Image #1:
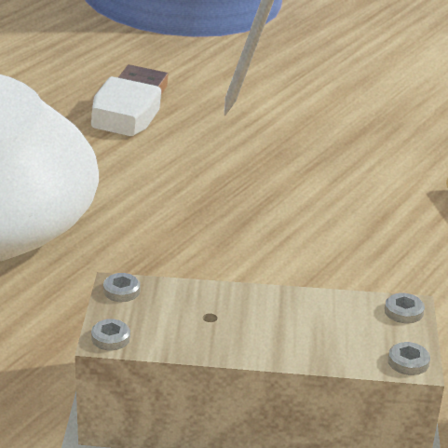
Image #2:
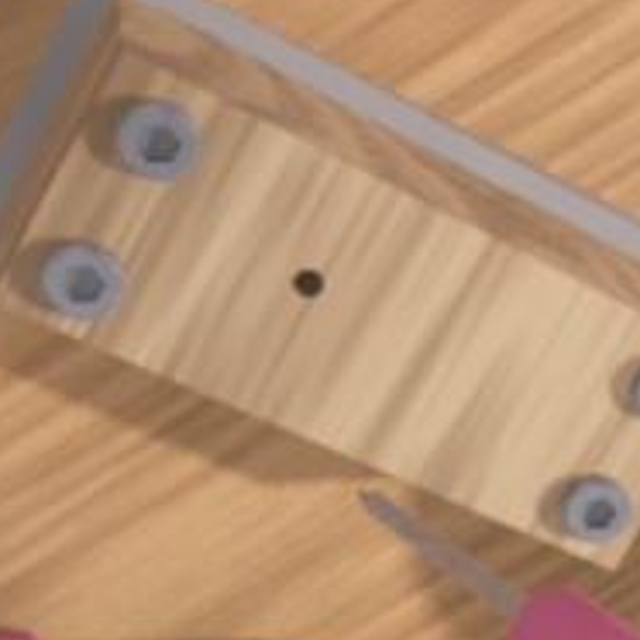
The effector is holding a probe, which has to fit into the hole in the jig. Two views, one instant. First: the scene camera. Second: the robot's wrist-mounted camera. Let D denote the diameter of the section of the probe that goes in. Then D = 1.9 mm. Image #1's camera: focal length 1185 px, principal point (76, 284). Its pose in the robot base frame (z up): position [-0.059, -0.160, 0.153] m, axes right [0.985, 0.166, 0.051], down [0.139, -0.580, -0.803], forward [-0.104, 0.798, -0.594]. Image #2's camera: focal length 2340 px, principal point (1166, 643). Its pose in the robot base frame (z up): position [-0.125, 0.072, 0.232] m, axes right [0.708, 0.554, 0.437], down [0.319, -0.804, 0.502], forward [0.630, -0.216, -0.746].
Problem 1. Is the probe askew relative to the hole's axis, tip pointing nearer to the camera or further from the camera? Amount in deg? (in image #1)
nearer, 12°
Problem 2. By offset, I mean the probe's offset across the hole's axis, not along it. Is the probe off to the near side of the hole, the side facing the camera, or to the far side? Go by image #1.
near
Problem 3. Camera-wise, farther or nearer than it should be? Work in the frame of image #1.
Nearer
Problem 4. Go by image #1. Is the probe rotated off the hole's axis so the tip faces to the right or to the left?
left
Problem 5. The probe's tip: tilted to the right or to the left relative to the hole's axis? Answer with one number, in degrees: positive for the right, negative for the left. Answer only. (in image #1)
-17
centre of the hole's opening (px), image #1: (210, 317)
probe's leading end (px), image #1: (224, 115)
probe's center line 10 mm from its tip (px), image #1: (246, 55)
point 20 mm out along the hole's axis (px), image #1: (214, 223)
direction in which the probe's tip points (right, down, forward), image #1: [-0.29, 0.86, 0.42]
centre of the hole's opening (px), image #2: (308, 283)
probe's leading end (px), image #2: (358, 491)
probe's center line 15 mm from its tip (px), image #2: (454, 561)
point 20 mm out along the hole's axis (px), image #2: (328, 368)
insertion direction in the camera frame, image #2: [-0.38, -0.47, 0.80]
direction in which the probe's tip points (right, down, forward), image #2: [-0.68, -0.38, 0.63]
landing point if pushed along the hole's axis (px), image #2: (312, 299)
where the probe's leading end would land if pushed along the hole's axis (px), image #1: (214, 322)
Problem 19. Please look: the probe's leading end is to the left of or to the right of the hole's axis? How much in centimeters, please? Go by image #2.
0.00 cm
